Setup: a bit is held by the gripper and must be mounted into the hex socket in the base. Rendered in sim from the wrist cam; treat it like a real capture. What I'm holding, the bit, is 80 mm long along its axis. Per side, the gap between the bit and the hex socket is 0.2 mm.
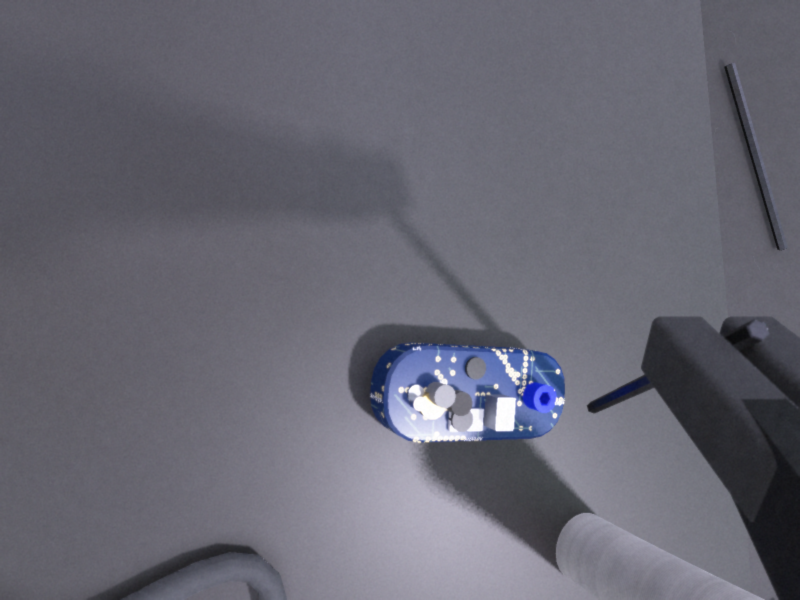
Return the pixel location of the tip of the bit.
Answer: [592, 407]
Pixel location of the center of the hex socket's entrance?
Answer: [545, 398]
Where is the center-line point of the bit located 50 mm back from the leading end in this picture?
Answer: [670, 370]
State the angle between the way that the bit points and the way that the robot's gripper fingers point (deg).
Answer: 47.5 degrees
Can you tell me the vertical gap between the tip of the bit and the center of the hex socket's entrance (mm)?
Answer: 1.2 mm
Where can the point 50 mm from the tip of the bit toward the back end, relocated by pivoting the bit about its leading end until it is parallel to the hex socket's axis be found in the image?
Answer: [758, 452]
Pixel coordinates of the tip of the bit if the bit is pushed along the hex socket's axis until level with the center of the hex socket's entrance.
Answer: [589, 406]
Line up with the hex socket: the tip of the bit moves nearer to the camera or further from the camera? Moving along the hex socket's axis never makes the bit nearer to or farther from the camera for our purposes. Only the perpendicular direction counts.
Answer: Nearer
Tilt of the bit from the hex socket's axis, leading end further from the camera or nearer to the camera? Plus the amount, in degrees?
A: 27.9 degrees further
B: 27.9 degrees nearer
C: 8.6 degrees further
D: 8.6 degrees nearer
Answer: A
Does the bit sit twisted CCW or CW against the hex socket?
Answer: It sits twisted 21.0° CW.
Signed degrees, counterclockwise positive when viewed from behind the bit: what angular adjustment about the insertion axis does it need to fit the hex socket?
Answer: +21.0
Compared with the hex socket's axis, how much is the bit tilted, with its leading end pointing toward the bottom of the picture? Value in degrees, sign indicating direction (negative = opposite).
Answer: 13.9
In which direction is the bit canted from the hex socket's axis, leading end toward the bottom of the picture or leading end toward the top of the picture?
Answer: Down
